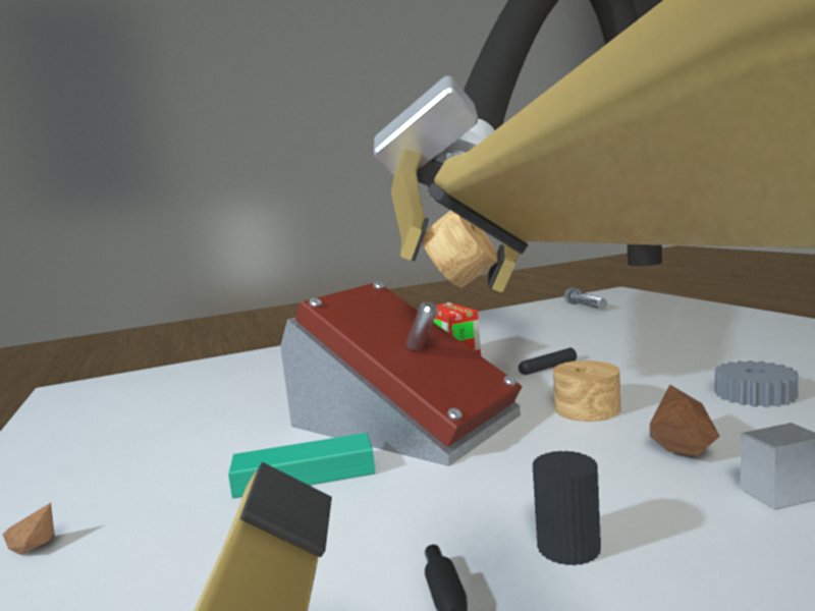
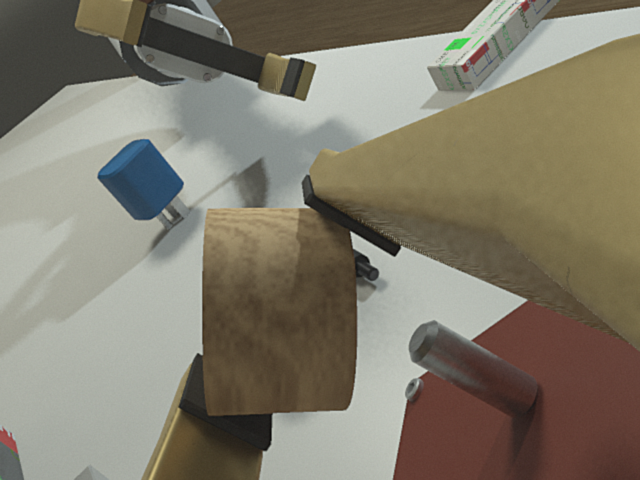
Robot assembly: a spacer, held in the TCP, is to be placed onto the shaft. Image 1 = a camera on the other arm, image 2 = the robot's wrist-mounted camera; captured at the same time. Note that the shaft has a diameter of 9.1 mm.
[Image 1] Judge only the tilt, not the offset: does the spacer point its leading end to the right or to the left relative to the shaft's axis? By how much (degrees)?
left, 30 deg
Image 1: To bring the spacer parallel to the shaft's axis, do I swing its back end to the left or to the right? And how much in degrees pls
left, 30 deg
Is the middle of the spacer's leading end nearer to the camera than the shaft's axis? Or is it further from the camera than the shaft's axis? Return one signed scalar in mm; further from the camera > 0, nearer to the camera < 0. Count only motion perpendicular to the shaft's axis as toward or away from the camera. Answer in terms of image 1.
+12.4
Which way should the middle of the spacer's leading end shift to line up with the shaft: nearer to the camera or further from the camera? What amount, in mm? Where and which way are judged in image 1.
nearer, 12.4 mm
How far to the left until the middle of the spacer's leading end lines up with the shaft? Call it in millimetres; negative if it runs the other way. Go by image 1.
-2.4
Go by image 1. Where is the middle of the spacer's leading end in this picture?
(442, 260)
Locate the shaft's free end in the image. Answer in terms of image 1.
(430, 305)
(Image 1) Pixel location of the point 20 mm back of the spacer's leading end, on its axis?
(474, 235)
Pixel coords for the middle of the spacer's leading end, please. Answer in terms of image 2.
(341, 307)
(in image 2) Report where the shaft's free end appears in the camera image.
(417, 337)
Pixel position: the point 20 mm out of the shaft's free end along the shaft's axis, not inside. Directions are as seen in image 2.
(328, 287)
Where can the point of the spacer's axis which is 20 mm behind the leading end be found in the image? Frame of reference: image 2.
(220, 310)
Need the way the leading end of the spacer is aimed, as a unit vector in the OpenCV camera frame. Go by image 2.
[0.99, -0.01, 0.10]
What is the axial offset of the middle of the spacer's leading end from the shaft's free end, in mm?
19.2 mm
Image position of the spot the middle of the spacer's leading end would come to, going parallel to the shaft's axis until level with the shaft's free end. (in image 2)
(436, 360)
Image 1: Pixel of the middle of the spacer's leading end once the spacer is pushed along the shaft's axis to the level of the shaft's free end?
(429, 292)
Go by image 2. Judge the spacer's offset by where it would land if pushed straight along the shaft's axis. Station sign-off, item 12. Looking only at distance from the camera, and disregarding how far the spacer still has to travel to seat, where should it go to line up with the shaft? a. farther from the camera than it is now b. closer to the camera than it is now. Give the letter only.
a
